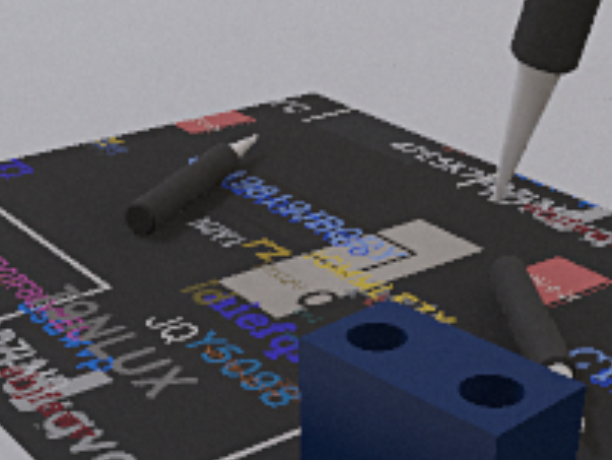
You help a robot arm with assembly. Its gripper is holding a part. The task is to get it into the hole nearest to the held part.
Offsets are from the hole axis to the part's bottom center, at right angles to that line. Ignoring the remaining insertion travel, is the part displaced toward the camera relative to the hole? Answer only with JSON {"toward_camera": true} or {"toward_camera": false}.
{"toward_camera": false}
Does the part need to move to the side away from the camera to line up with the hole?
No
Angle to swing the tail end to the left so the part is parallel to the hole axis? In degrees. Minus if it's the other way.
13
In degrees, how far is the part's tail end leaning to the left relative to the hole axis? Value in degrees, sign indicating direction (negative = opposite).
-13
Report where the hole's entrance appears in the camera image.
(491, 390)
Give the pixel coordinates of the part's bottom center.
(495, 200)
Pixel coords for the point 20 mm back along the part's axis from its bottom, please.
(526, 108)
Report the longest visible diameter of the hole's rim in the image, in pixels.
68
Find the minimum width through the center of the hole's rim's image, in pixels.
33
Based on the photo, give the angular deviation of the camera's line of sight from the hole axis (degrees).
60
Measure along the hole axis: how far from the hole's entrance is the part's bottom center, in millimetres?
43 mm
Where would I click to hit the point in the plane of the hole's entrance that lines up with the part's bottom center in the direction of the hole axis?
(481, 384)
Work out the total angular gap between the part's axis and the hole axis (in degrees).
13
